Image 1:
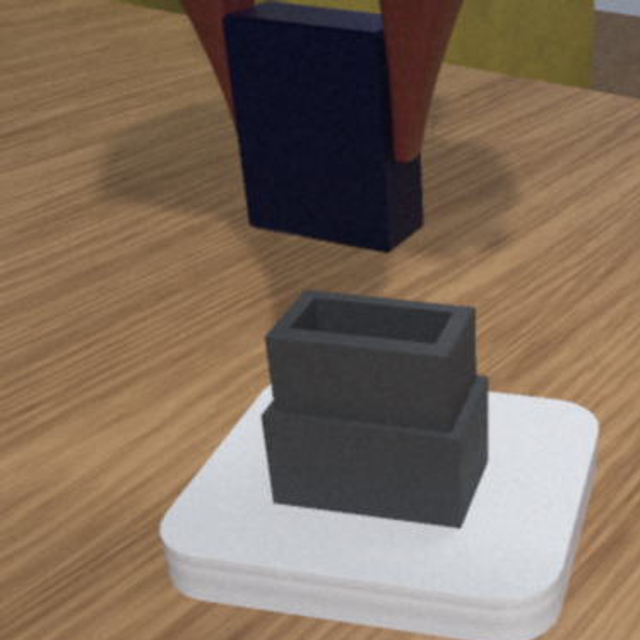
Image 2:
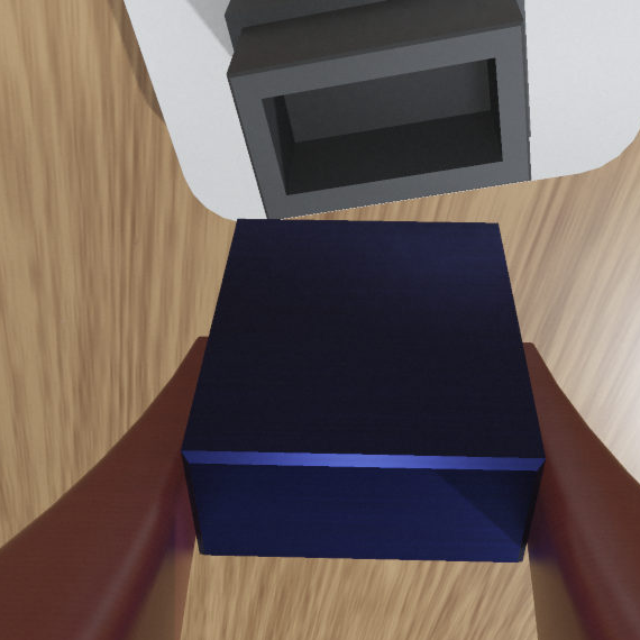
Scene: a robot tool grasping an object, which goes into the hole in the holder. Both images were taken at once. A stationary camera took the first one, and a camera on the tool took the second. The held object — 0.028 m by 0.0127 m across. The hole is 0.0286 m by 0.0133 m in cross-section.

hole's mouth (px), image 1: (372, 320)
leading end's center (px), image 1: (337, 229)
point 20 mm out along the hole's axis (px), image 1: (365, 222)
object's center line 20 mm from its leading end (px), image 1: (327, 117)
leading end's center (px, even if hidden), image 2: (366, 267)
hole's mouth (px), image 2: (384, 130)
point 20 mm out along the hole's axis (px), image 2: (385, 210)
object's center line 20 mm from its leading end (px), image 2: (364, 383)
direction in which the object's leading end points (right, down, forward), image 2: [0.03, -0.67, 0.74]
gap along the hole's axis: 20.9 mm
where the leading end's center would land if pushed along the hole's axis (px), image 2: (368, 179)
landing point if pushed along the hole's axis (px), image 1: (346, 333)
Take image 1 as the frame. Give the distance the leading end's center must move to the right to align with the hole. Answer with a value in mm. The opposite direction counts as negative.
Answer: 5.2
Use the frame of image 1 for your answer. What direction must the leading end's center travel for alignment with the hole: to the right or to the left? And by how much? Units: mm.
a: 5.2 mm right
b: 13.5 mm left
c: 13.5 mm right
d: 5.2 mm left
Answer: a
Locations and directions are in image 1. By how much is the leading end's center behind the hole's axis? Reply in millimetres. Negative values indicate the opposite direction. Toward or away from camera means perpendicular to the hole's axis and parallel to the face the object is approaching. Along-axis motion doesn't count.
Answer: -4.7
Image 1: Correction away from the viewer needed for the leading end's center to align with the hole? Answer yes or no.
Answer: yes
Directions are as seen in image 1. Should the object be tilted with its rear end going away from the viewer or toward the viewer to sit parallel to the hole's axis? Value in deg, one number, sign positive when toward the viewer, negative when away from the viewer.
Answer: 0
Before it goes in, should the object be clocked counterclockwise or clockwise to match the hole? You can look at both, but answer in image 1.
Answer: counterclockwise
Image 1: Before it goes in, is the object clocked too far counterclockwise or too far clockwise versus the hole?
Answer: clockwise
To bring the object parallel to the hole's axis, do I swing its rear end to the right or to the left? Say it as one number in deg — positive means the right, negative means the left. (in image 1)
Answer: 0
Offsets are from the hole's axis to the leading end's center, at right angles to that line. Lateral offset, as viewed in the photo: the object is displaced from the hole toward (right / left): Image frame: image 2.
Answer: Left
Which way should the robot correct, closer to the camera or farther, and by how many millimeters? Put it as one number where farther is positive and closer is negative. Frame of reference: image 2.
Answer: -6.7 mm
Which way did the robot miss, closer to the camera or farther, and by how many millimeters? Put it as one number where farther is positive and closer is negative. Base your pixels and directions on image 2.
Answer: +6.7 mm
